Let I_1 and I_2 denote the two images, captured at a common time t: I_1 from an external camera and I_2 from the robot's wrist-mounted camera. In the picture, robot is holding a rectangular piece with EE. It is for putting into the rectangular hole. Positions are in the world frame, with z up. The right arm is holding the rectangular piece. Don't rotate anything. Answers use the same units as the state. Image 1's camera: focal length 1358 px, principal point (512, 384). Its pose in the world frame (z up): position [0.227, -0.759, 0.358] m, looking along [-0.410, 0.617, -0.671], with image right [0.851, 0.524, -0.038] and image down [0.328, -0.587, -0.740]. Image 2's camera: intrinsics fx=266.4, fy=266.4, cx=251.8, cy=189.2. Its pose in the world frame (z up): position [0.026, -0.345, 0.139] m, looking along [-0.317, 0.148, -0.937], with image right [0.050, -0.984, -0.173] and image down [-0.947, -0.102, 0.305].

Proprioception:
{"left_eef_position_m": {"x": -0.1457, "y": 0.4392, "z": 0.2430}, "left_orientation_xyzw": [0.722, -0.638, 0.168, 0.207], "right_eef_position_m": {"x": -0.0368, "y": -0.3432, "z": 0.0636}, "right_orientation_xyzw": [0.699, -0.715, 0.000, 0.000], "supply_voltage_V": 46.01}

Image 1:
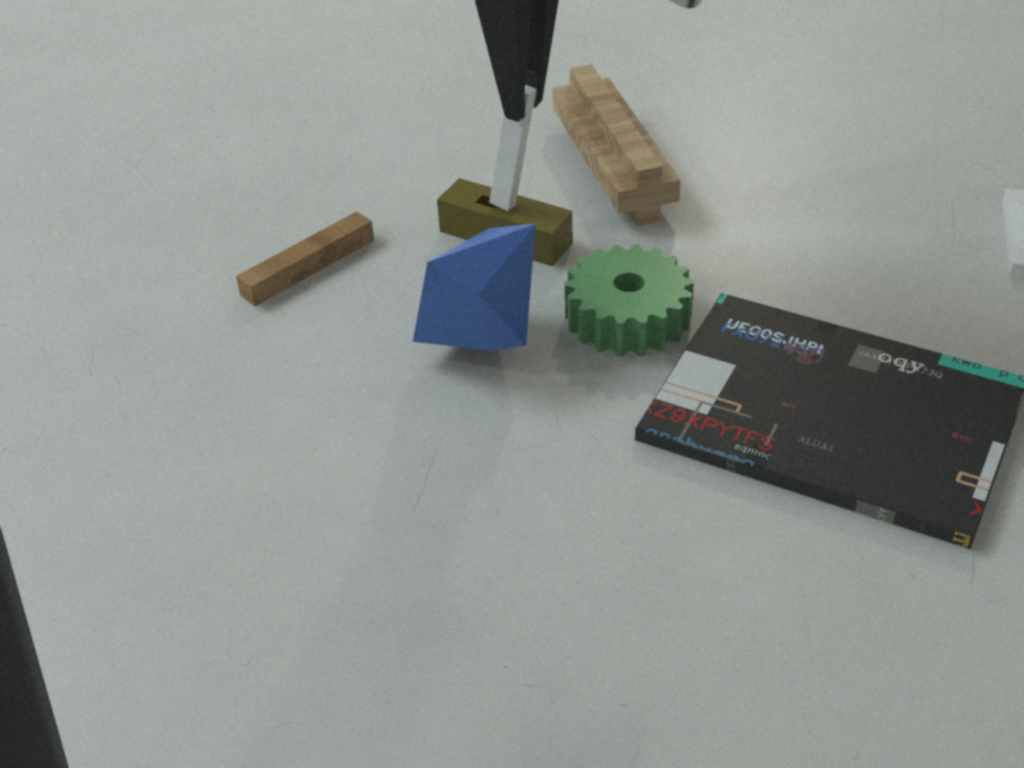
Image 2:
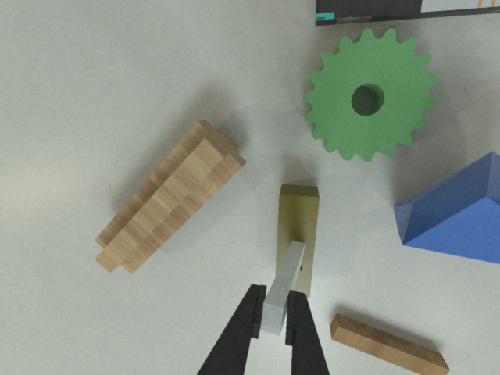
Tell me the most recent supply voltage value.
46.01 V

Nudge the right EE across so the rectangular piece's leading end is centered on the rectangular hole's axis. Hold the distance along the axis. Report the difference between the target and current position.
{"x": -0.0072, "y": 0.0000, "z": 0.0000}

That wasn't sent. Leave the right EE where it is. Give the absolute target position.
{"x": -0.0368, "y": -0.3432, "z": 0.0636}
